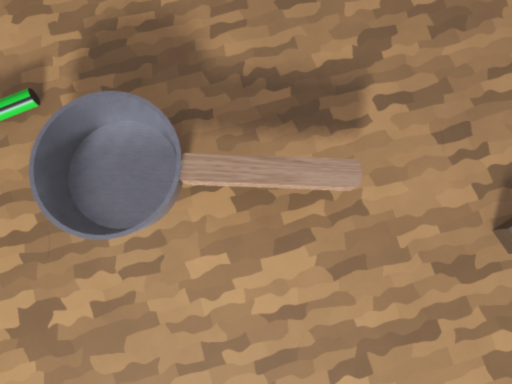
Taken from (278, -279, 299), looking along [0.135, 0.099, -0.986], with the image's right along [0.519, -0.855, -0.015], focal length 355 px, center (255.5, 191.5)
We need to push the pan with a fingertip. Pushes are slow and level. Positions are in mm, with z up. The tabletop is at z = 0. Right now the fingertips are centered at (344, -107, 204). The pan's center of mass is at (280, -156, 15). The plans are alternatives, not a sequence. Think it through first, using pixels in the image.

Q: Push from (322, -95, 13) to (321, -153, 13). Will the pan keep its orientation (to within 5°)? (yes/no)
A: Center of mass: (134, 170)
Path: (105, 95) to (159, 129)
Looking along the push, its line passes 41 mm left of the center of mass.
Pushing on the left turns it clockwise.
Answer: no

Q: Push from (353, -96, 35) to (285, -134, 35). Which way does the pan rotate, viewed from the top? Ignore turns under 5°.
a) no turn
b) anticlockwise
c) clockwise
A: Center of mass: (134, 170)
Path: (116, 52) to (105, 145)
Looking along the push, its line passes 17 mm right of the center of mass.
Pushing on the right turns it counterclockwise.
Answer: b

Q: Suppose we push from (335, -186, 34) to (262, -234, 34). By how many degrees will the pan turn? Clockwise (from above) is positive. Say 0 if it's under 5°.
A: Center of mass: (134, 170)
Path: (197, 125) to (198, 239)
Looking along the push, its line passes 55 mm left of the center of mass.
Pushing on the left turns it clockwise.
Answer: 48
